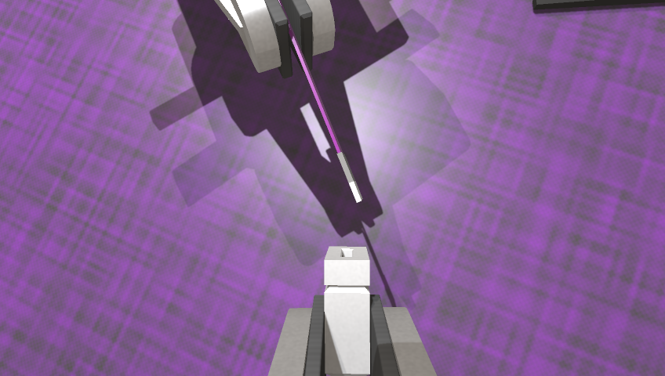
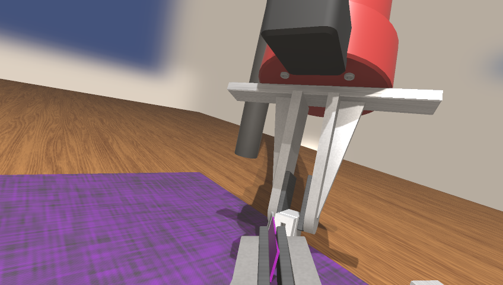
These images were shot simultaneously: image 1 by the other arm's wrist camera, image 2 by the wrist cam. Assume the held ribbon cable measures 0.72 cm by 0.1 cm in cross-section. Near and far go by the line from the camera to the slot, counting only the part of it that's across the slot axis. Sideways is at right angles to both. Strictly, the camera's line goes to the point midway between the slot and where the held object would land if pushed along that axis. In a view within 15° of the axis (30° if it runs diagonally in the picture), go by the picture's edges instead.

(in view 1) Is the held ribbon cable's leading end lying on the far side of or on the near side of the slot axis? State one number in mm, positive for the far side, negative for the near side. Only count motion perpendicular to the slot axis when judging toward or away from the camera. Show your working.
View 1: tip at (359, 200), slot at (347, 252)
View 2: tip at (270, 219), slot at (281, 232)
Let g be the gap along the axis, d the offset away from view 1's camera, and s the offset to the right in view 1
s ≈ 2.7 mm
In view 1 it looks 10.2 mm out along the axis: 0.98 g + 0.19 d = 10.2
In view 2 it looks -6.6 mm across the axis (down is positive): 0.71 d - 0.7 s = -6.6
Solving: g = 11.7 mm, d = -6.6 mm
Answer: -6.6

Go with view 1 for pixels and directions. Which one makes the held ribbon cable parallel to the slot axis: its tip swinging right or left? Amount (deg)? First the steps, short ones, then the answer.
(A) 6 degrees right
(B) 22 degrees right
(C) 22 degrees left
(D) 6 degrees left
Tip at (359, 200)
30 mm back along its center line: (303, 61)
If it were straight, that would be at (359, 49)
The difference has a component of 56.0 px left
At about 5.01 px/mm, that's 56.0 / 5.01 = 11.2 mm
Its back end leans asin(11.2 / 30) = 22° that way, so its tip points right
Answer: C

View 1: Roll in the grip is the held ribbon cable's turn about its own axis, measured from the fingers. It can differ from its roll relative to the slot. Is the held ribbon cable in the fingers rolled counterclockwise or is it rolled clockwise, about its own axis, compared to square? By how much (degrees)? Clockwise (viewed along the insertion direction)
clockwise, 17 degrees

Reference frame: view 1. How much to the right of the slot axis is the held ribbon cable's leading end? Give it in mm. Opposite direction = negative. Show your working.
Tip at (359, 200), slot at (347, 252)
Gap along the axis ≈ 11.7 mm
Pushed straight in, it lands at (360, 259)
Its miss has a component of 12.8 px right
Scale that way ≈ 4.78 px/mm
Offset = 12.8 / 4.78 = 2.7 mm
Answer: 2.7
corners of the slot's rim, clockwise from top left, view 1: (342, 249), (352, 249), (352, 256), (341, 256)
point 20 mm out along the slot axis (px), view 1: (346, 161)
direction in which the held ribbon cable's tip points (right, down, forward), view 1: [0.38, 0.93, -0.01]
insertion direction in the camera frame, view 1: [0.00, 1.00, 0.01]
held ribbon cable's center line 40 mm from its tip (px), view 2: (273, 254)
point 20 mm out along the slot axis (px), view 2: (265, 241)
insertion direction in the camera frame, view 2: [0.40, 0.14, 0.90]
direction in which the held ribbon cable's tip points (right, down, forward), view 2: [0.04, 0.07, 1.00]
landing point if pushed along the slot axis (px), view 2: (278, 216)
